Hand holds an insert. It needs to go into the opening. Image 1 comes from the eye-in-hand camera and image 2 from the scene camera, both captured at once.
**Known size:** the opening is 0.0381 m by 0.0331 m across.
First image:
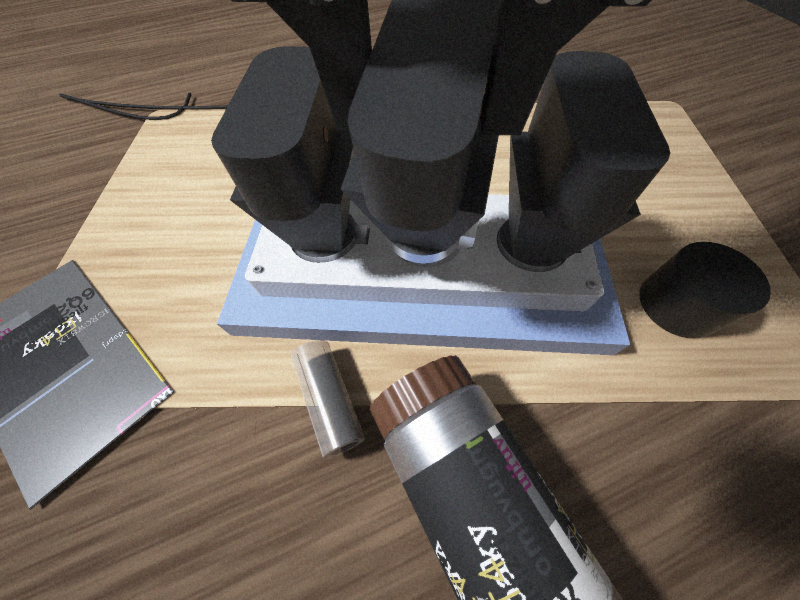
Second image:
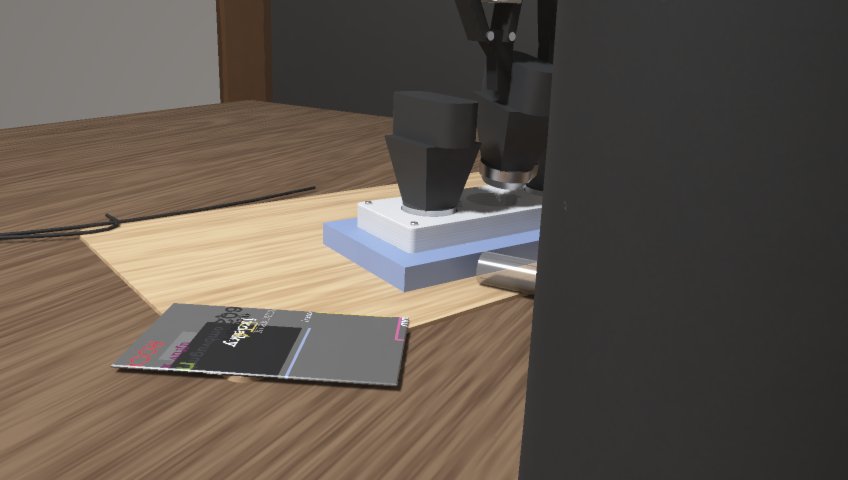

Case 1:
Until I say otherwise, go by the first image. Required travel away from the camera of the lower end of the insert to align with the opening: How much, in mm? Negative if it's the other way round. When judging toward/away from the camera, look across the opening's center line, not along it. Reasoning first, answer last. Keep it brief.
The first image: tip at (422, 235), opening at (427, 238)
The second image: tip at (502, 182), opening at (492, 199)
Let g be the gap along the axis, d the offset away from the first image's camera, and s the offset to the right in the first image
s ≈ -1.9 mm
In the first image it looks 1.1 mm out along the axis: 0.64 g + 0.77 d + 0.01 s = 1.1
In the second image it looks 10.9 mm out along the axis: 0.97 g + 0.19 d + 0.16 s = 10.9
Solving: g = 13.5 mm, d = -9.7 mm
Answer: 9.7
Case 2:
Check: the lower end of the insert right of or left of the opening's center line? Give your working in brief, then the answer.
Tip at (422, 235), opening at (427, 238)
Gap along the axis ≈ 13.4 mm
Pushed straight in, it lands at (422, 254)
Its miss has a component of 4.1 px left
Scale that way ≈ 2.15 px/mm
Offset = 4.1 / 2.15 = 1.9 mm
Answer: Left
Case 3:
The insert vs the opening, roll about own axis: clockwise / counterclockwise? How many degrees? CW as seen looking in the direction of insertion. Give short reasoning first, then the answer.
Across its tip, its midline runs from (390, 229) to (456, 241)
Matched to the opening, that would run from (389, 234) to (456, 236)
So it's rolled about 10° clockwise
Answer: 10 degrees clockwise
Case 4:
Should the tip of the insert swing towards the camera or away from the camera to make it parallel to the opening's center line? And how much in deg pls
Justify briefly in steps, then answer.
Tip at (422, 235)
50 mm back along its center line: (427, 139)
If it were straight, that would be at (428, 120)
The difference has a component of 17.1 px towards the camera
At about 2.22 px/mm, that's 17.1 / 2.22 = 7.7 mm
Its top leans asin(7.7 / 50) = 9° that way, so its tip points away from the camera
Answer: 9 degrees towards
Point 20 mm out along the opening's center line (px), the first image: (429, 207)
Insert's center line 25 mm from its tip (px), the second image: (510, 142)
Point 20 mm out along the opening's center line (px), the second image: (495, 167)
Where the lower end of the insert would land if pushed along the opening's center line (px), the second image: (500, 203)
